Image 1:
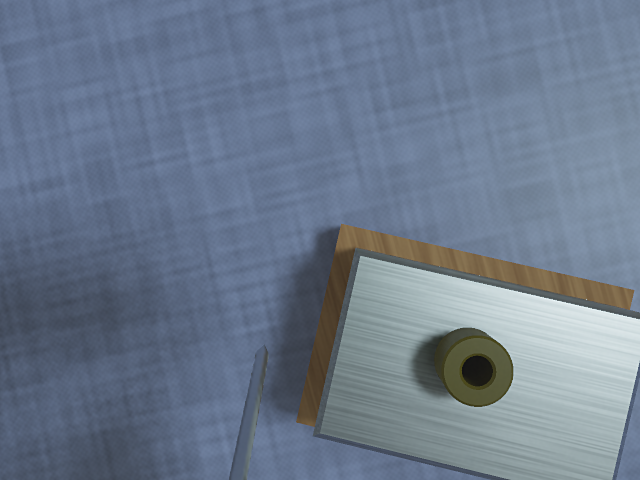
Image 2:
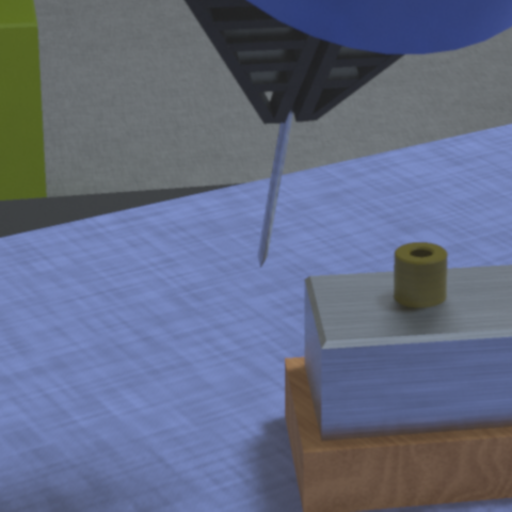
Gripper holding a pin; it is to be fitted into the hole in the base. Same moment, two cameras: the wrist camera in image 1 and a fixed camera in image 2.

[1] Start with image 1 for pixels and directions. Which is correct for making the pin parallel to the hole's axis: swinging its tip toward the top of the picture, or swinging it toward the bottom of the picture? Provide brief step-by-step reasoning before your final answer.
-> Tip at (263, 345)
30 mm back along its center line: (241, 459)
If it were straight, that would be at (230, 381)
The difference has a component of 81.8 px toward the bottom of the picture
At about 8.07 px/mm, that's 81.8 / 8.07 = 10.1 mm
Its tail end leans asin(10.1 / 30) = 20° that way, so its tip points toward the top of the picture
Answer: Down

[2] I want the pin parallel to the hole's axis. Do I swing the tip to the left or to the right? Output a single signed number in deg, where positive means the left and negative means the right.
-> -2

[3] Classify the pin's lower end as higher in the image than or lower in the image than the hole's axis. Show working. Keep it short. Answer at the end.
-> Tip at (263, 345), hole at (477, 371)
Gap along the axis ≈ 0.2 mm
Pushed straight in, it lands at (264, 345)
Its miss has a component of 24.5 px toward the top of the picture
Scale that way ≈ 6.07 px/mm
Offset = 24.5 / 6.07 = 4.0 mm
Answer: Higher
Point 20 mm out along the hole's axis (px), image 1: (503, 399)
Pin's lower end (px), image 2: (260, 267)
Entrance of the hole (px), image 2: (420, 251)
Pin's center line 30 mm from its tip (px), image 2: (279, 158)
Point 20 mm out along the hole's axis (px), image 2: (422, 166)
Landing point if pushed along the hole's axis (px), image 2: (260, 267)
